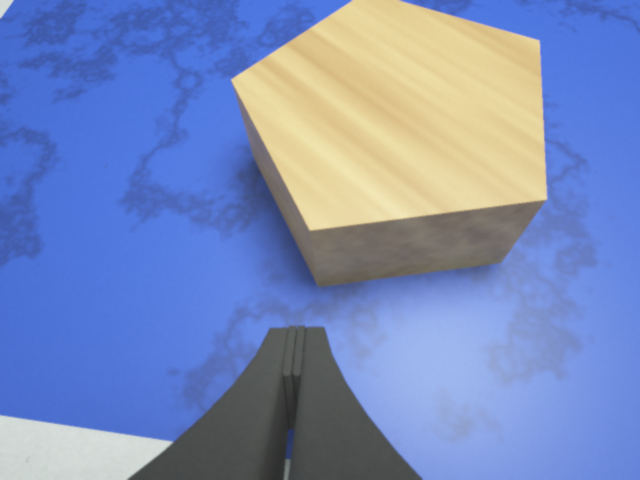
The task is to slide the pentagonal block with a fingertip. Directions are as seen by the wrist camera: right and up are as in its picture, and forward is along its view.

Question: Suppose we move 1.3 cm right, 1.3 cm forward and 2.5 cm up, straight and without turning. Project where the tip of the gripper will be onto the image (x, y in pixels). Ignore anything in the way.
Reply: (351, 243)

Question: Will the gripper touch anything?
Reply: Yes
